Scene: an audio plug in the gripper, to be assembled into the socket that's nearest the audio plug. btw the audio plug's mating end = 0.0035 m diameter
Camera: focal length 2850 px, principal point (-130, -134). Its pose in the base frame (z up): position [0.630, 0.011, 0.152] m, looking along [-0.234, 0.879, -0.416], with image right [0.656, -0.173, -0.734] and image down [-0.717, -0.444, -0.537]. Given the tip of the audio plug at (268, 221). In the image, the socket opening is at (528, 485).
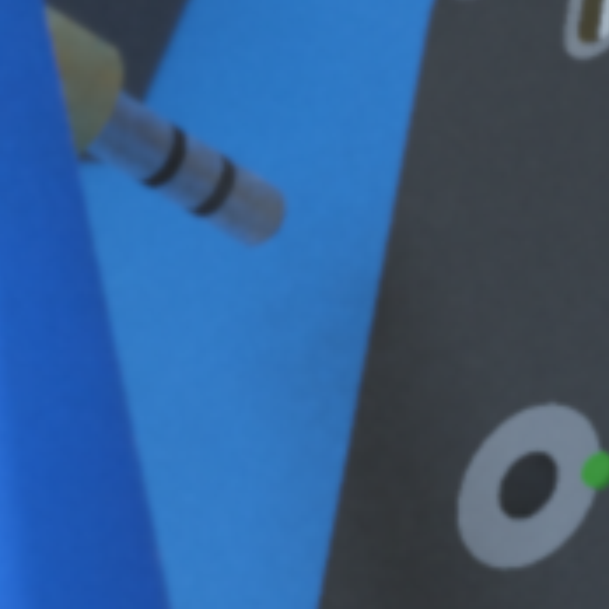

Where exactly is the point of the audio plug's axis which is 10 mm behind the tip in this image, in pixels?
(131, 138)
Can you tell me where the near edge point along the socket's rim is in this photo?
(550, 501)
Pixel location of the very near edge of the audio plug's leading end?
(279, 228)
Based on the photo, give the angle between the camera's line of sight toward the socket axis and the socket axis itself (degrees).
48.0°
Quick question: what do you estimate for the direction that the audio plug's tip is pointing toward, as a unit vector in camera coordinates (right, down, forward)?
[0.76, 0.48, 0.43]
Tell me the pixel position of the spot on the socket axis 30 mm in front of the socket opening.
(144, 217)
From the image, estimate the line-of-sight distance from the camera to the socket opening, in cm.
16.2 cm
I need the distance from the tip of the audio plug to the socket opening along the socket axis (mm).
20.1 mm
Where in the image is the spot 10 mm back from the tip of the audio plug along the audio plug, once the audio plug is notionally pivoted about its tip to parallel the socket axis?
(137, 127)
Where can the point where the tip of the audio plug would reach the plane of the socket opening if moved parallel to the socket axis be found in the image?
(510, 394)
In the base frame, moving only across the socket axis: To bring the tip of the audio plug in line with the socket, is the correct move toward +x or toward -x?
-x
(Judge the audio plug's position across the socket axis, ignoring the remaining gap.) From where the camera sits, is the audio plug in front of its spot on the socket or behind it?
behind
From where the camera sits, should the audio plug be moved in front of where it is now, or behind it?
in front
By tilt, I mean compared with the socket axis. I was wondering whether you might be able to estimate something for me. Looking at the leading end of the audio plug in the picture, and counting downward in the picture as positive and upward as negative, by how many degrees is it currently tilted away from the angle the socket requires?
-3.7°
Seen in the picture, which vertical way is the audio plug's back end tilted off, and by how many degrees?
Down, 3.7°
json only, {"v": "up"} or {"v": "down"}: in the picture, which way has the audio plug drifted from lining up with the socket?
{"v": "up"}
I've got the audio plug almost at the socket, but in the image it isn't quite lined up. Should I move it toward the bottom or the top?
bottom
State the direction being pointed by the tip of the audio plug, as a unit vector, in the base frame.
[0.06, 0.03, -1.00]
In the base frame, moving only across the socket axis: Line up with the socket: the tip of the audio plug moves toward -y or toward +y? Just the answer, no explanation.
-y
